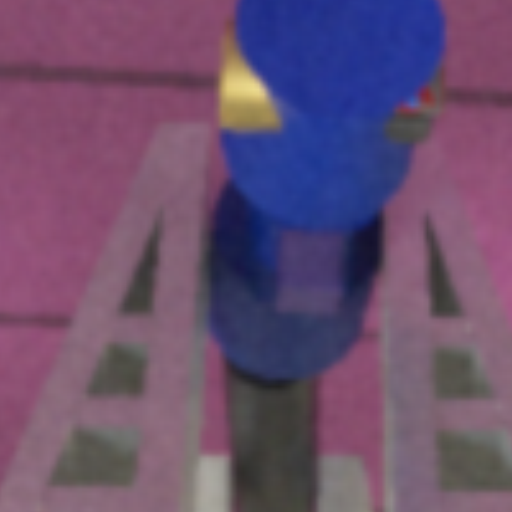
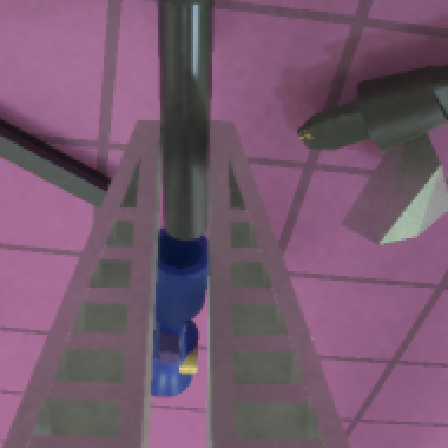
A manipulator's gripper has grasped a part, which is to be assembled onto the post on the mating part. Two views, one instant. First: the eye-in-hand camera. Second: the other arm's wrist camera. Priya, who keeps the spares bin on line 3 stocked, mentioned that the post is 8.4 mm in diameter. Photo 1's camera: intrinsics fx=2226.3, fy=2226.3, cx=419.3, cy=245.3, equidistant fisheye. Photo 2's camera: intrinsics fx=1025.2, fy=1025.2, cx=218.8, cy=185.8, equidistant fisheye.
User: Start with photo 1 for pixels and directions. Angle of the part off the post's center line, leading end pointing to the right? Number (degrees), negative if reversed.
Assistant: -5

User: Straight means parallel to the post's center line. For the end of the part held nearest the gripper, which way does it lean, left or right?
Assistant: right

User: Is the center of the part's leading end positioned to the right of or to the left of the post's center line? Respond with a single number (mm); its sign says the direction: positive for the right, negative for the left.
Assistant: +1

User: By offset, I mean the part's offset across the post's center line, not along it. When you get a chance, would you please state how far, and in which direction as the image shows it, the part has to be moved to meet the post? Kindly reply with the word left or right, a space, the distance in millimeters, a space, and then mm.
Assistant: left 1 mm

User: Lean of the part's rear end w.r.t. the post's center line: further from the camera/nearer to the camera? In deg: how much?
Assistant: 4° nearer

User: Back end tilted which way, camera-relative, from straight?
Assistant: Toward the camera.

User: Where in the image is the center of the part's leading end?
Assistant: [284, 305]

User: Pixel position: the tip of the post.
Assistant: [270, 343]

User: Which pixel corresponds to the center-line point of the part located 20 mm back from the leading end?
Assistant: [307, 192]

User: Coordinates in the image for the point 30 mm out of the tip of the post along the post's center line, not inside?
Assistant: [263, 153]

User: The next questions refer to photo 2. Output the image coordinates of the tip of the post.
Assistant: [185, 222]

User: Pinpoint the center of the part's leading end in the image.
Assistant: [179, 250]

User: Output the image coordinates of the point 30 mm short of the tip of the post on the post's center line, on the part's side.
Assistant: [186, 309]

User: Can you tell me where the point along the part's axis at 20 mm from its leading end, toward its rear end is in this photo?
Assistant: [171, 311]

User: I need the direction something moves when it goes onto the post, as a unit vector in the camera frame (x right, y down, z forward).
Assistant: [0.02, -0.64, -0.77]

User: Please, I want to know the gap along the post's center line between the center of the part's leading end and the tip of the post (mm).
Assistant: 8

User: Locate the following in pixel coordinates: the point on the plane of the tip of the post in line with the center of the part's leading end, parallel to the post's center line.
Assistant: [178, 224]

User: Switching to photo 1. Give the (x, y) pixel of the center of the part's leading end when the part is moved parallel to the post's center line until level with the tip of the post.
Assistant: [285, 350]
